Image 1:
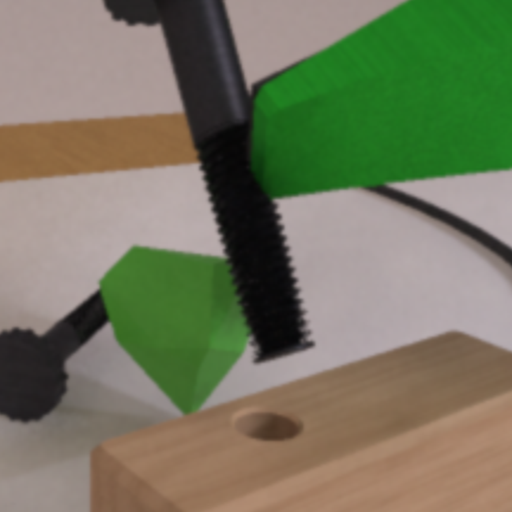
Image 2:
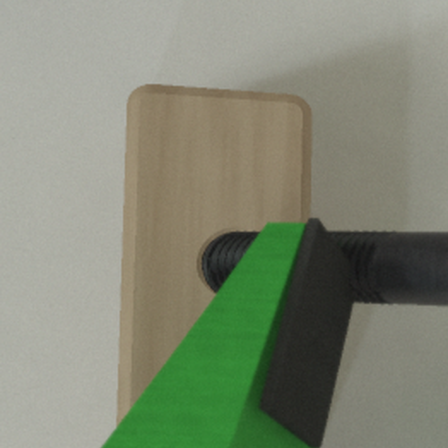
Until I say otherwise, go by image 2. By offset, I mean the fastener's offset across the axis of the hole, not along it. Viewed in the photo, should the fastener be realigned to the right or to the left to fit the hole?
Right
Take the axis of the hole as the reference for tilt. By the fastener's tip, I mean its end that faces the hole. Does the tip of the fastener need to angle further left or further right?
Further right
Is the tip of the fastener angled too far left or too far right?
Too far left
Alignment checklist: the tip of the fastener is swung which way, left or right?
left
